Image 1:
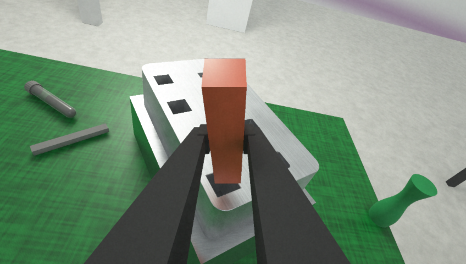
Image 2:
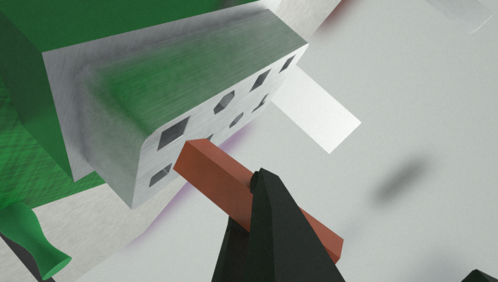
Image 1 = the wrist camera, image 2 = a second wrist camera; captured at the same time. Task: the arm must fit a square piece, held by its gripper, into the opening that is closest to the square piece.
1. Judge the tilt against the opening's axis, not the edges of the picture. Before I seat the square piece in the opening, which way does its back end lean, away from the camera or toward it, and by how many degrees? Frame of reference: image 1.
Toward the camera, by 11 degrees.

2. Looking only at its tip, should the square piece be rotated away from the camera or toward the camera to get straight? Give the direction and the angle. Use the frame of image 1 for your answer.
Toward the camera, 11°

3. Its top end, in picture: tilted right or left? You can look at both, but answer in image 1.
left

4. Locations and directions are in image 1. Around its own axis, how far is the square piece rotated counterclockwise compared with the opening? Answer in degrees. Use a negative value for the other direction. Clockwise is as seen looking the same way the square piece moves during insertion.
-29

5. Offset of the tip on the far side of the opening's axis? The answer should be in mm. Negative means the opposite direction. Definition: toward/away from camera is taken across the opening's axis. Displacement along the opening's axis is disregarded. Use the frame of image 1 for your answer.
-1.0

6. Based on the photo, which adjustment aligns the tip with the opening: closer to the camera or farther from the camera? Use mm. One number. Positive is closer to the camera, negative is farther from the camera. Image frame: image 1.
-1.0

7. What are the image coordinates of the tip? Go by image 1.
(228, 171)

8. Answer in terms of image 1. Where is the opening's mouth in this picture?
(223, 181)

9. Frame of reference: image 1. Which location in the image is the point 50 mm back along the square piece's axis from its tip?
(226, 134)

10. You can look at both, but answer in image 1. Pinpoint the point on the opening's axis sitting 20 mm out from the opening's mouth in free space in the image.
(228, 167)

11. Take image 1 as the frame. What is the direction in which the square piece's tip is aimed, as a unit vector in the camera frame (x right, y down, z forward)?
[0.00, 0.60, 0.80]

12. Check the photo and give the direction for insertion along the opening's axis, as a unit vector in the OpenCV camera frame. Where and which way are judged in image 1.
[-0.21, 0.69, 0.69]

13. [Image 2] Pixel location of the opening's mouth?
(173, 133)

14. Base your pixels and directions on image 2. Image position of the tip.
(189, 152)

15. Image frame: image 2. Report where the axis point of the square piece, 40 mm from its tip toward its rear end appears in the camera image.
(240, 192)

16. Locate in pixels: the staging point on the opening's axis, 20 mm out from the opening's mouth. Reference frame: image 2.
(196, 156)

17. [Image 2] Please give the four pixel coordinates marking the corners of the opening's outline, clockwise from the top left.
(162, 132), (190, 115), (183, 135), (157, 151)

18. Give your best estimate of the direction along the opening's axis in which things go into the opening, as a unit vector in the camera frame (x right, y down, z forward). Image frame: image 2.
[-0.72, -0.69, 0.11]

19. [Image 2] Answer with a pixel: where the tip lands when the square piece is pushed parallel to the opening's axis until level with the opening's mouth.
(172, 135)

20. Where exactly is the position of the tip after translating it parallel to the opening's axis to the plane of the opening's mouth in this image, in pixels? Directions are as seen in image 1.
(224, 182)
